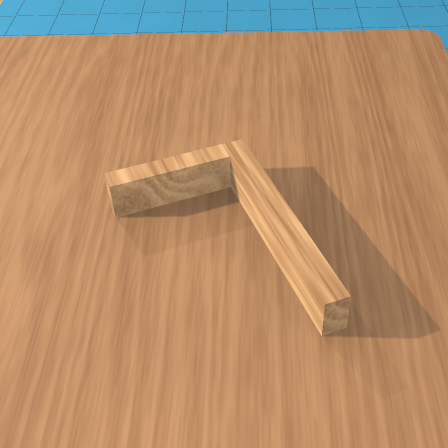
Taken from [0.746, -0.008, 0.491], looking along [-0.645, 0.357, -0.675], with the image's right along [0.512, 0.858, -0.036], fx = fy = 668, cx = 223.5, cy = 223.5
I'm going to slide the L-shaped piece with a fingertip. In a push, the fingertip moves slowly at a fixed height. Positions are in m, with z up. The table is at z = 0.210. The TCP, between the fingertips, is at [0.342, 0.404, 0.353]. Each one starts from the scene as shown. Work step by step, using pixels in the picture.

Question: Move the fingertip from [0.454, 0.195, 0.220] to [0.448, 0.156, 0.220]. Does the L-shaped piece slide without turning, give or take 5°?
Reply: Center of mass: [237, 209]
Path: [276, 162] to [220, 178]
Looking along the push, its line passes 0.036 m right of the center of mass.
Pushing on the right turns it counterclockwise.
Answer: No.

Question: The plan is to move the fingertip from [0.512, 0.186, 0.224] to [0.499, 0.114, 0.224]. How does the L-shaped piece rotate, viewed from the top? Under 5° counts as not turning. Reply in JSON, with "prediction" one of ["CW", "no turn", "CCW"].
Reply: Center of mass: [237, 209]
Path: [318, 211] to [202, 244]
Looking along the push, its line passes 0.022 m left of the center of mass.
Pushing on the left turns it clockwise.
Answer: {"prediction": "CW"}

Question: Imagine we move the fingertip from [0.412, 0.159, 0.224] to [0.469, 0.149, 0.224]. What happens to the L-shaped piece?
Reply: Center of mass: [237, 209]
Path: [198, 144] to [228, 194]
Looking along the push, its line passes 0.001 m right of the center of mass.
That leaves almost no lever to turn it.
Answer: It slides along with almost no turn.

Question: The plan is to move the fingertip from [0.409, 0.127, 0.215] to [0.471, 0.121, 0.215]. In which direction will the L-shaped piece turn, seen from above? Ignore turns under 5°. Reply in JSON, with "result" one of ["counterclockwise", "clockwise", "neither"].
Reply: Center of mass: [237, 209]
Path: [155, 168] to [192, 223]
Looking along the push, its line passes 0.027 m right of the center of mass.
Pushing on the right turns it counterclockwise.
Answer: {"result": "counterclockwise"}

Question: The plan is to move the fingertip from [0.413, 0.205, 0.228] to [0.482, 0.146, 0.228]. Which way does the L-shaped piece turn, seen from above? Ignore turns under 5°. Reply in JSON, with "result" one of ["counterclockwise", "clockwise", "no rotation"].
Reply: Center of mass: [237, 209]
Path: [254, 118] to [235, 203]
Looking along the push, its line passes 0.002 m right of the center of mass.
The fingertip meets that side 48° from head-on, so it slides along it, and the force ends up right of the center of mass.
That turns it counterclockwise.
Answer: {"result": "counterclockwise"}

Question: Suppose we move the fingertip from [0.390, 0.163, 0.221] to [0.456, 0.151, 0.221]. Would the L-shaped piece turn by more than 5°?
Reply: Center of mass: [237, 209]
Path: [187, 131] to [219, 186]
Looking along the push, its line passes 0.002 m right of the center of mass.
That leaves almost no lever to turn it.
Answer: No
